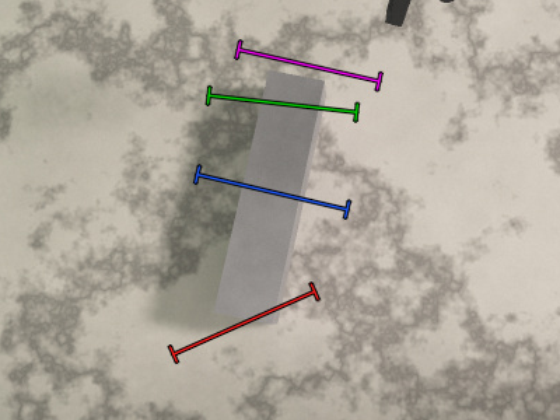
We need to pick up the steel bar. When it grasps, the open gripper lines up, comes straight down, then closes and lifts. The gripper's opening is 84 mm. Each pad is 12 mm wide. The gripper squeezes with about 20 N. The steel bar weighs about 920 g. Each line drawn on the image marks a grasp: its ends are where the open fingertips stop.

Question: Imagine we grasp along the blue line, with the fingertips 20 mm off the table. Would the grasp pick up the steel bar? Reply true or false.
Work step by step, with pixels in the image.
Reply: Open fingertips: [197, 174] and [347, 209]
Way in: clear.
The fingers overlap it by 8 mm from their tips.
Width at the pads: 31 mm
Once gripped, the pads press on it head-on.
Weight: about 920 g
Center of mass: [273, 197], 3 mm horizontally from the middle of where it's gripped
The pads can hold that.
Answer: true
